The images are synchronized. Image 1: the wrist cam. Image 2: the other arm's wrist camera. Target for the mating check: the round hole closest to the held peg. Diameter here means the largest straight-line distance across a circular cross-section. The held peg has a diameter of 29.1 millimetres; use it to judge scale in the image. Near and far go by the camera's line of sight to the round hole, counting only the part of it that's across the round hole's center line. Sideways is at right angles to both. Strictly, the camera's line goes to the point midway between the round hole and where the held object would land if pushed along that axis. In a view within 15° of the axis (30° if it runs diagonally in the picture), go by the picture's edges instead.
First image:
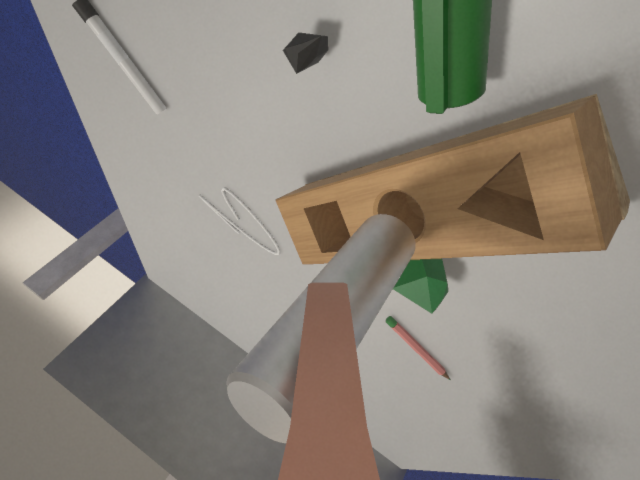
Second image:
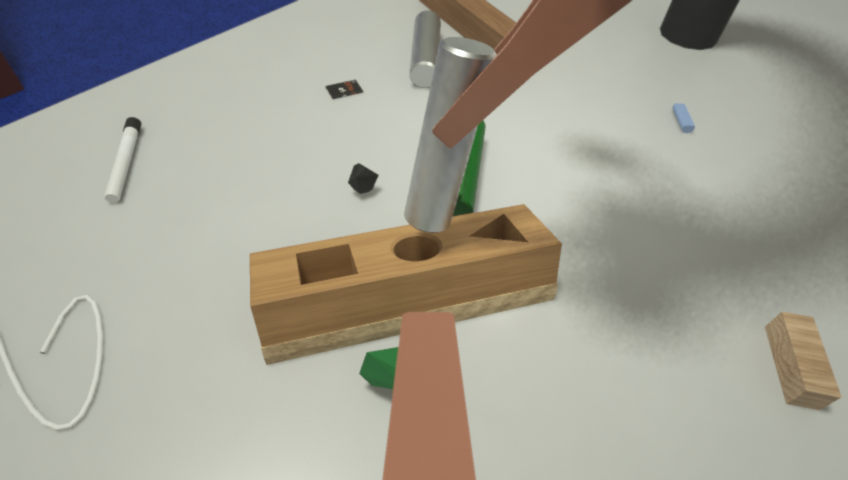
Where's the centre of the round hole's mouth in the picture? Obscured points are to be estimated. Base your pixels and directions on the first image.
[397, 217]

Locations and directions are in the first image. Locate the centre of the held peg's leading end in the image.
[388, 238]

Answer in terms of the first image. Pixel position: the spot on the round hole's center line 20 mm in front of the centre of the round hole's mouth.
[376, 232]

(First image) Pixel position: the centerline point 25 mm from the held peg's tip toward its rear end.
[368, 265]

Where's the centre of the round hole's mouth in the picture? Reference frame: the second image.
[416, 246]

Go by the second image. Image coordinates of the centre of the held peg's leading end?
[426, 220]

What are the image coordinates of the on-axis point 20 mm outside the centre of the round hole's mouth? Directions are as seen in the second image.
[415, 219]

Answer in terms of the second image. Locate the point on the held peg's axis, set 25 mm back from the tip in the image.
[435, 185]

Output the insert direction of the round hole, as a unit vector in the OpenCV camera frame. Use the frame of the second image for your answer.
[0.03, 0.84, 0.55]

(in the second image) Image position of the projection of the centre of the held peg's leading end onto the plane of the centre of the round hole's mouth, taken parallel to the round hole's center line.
[427, 247]

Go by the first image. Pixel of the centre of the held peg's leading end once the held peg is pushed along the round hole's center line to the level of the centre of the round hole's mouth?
[409, 222]

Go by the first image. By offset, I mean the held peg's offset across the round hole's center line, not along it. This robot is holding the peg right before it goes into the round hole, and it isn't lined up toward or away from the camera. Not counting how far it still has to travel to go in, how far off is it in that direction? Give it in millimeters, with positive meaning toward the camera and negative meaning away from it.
+4.6 mm

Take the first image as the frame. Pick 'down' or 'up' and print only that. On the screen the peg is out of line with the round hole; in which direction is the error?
down

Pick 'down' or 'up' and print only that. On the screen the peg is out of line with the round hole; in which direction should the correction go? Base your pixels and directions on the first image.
up

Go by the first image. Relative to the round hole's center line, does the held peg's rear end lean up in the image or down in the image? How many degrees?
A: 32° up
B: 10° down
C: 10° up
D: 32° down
B

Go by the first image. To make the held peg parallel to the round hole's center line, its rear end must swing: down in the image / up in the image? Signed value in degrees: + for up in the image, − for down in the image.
10

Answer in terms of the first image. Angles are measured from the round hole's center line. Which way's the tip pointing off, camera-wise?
Away from the camera.

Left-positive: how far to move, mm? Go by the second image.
7.1 mm

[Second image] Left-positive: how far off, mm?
-7.1 mm
